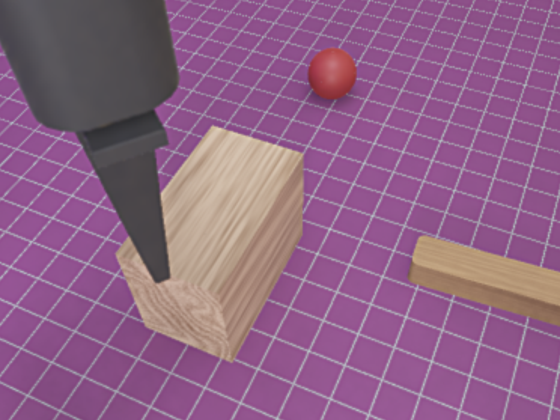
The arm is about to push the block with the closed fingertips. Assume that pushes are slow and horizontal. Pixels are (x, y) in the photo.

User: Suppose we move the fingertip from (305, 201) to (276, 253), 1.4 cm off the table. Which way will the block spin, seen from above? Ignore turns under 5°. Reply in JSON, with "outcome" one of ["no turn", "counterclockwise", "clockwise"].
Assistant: {"outcome": "clockwise"}
